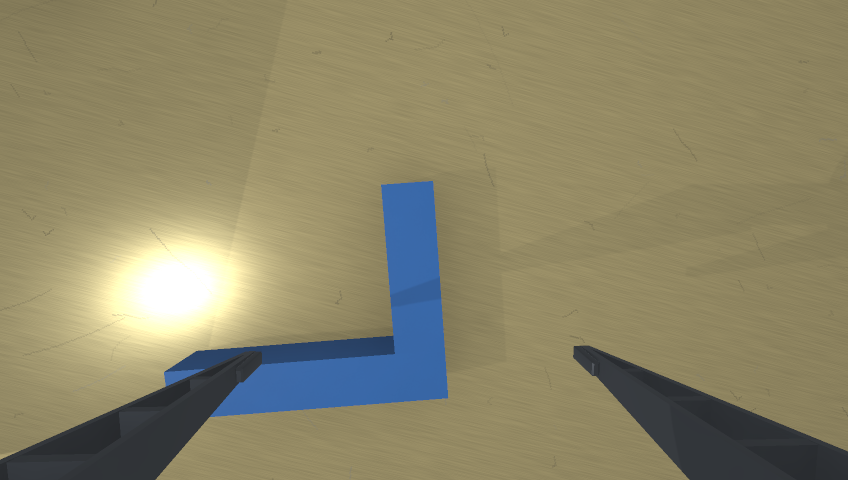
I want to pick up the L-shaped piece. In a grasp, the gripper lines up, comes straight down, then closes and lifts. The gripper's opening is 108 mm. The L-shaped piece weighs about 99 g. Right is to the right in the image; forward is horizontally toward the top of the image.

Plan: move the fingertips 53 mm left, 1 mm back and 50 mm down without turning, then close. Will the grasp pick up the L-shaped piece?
No.

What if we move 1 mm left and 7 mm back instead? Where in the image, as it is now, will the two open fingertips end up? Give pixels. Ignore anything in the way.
[258, 375] and [567, 369]

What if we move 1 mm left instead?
[260, 357] and [570, 351]

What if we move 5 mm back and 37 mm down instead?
[297, 335] and [538, 331]

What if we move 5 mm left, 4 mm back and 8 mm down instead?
[257, 358] and [550, 353]

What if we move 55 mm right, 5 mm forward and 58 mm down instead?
[420, 301] and [634, 298]

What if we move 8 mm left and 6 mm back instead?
[240, 373] and [549, 367]
